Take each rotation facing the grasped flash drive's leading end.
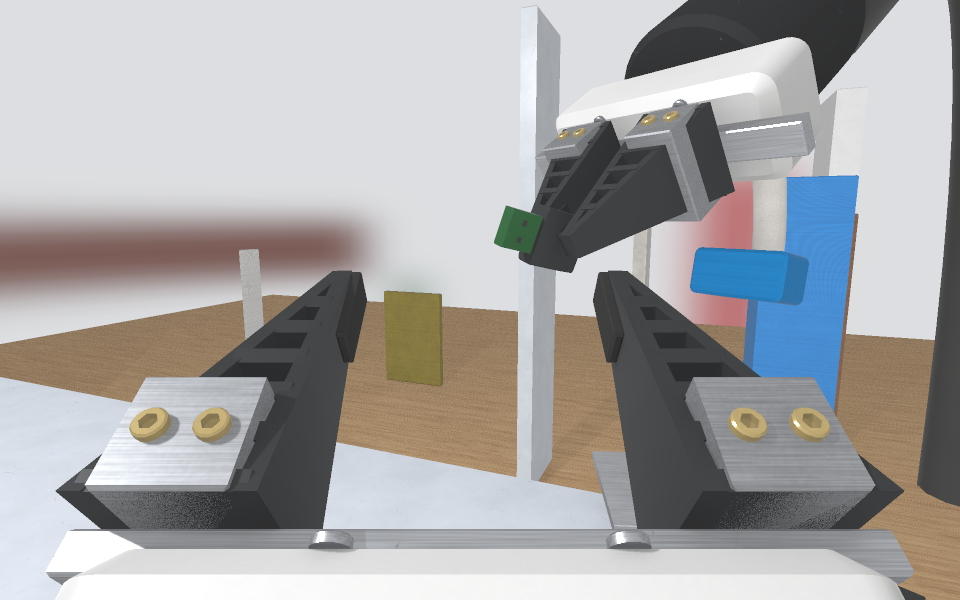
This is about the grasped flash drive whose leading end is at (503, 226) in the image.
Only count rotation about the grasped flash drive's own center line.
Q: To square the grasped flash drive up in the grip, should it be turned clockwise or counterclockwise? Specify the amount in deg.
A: counterclockwise, 14°
